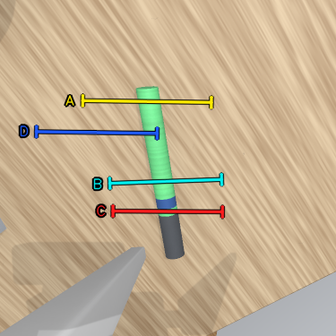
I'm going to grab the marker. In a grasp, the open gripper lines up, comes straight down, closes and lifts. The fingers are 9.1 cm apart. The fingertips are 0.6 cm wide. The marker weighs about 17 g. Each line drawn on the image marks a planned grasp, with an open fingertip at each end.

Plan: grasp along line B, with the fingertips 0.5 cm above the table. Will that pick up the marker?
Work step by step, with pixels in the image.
Open fingertips: (109, 183) and (221, 179)
Way in: clear.
The fingers overlap it by 1.1 cm from their tips.
Width at the pads: 1.5 cm
Once gripped, the pads press on it head-on.
Weight: about 17 g
Center of mass: (162, 178), 0.3 cm horizontally from the middle of where it's gripped
The pads can hold that.
Answer: Yes
